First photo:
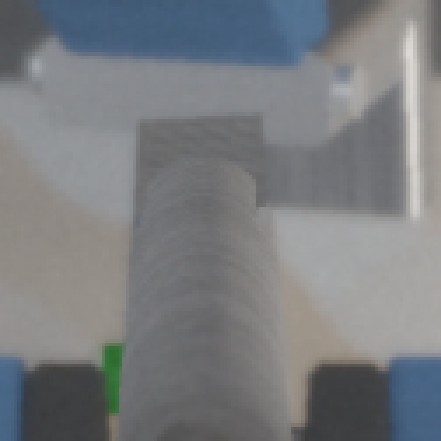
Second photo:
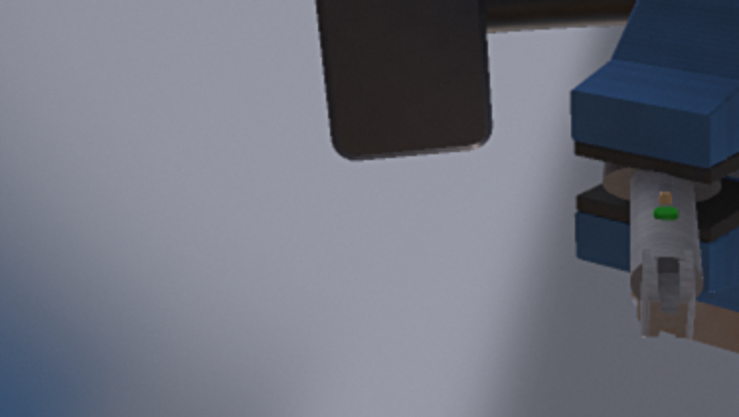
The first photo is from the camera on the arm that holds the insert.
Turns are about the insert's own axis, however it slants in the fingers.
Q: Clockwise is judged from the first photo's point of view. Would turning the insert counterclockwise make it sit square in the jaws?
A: No
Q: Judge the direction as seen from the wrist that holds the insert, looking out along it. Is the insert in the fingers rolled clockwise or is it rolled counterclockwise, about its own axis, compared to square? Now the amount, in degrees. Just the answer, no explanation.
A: Counterclockwise, 4°
